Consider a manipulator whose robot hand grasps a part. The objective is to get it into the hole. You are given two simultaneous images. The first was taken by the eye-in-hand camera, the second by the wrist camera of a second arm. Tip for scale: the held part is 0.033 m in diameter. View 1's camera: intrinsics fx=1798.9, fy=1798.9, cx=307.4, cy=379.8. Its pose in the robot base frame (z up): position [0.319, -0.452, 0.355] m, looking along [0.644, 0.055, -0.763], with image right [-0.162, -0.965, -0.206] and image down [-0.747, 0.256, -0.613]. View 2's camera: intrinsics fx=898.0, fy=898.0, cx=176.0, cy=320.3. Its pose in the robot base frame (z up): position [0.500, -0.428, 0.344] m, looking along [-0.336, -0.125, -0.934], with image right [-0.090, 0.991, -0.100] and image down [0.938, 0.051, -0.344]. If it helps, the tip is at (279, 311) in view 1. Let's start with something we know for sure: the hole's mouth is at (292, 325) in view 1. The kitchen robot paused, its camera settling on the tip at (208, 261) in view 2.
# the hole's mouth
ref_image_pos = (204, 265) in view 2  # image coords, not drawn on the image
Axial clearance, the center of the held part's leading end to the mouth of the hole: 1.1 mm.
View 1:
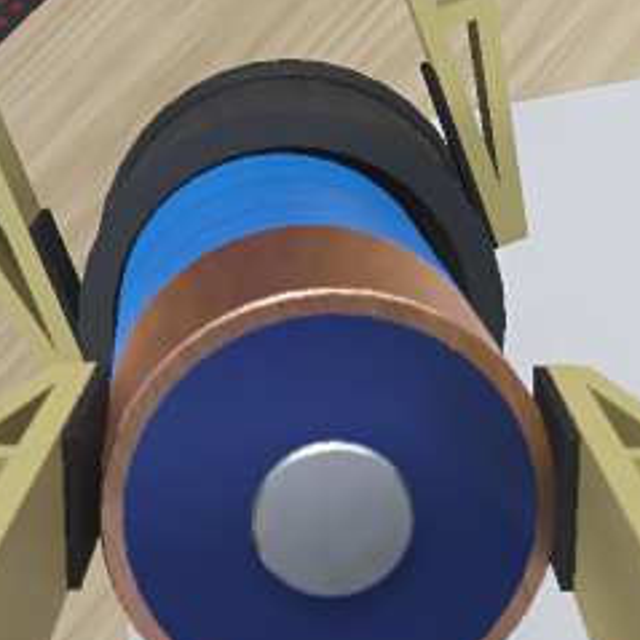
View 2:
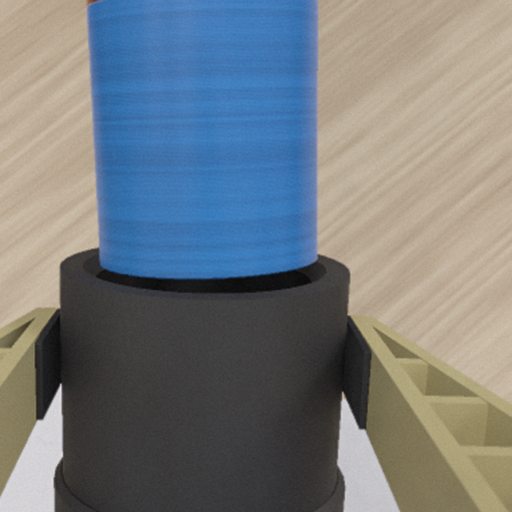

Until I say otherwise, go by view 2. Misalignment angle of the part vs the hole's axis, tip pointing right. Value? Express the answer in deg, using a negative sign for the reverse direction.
+3

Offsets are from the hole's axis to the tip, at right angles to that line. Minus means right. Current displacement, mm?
-0.6 mm

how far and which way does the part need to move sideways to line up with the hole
0.6 mm left

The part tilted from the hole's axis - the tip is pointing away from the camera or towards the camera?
towards

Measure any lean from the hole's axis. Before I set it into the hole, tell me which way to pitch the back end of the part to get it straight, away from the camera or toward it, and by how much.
Toward the camera by 2°

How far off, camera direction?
2.1 mm too close to the camera.

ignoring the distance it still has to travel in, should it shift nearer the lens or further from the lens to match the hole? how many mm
further from the lens, 2.1 mm
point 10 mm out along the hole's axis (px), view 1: (293, 348)
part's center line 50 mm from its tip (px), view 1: (319, 466)
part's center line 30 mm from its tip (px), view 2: (203, 56)
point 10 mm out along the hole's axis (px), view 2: (205, 201)
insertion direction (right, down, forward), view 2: [-0.02, 0.96, 0.26]
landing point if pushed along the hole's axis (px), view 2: (208, 268)
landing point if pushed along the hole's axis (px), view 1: (279, 309)
